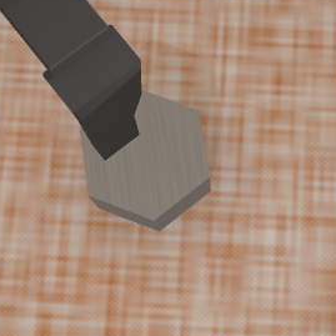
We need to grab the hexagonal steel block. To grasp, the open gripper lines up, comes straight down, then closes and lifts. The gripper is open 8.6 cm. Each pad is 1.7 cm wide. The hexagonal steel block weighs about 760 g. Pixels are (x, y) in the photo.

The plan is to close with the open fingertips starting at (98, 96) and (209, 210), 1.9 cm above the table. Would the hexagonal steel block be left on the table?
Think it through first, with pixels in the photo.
Way in: clear.
The fingers overlap it by 1.0 cm from their tips.
Width at the pads: 6.2 cm
Once gripped, the pads press on it about 5° from head-on.
Weight: about 760 g
Center of mass: (147, 160), 0.5 cm horizontally from the middle of where it's gripped
The pads can hold that.
Answer: No
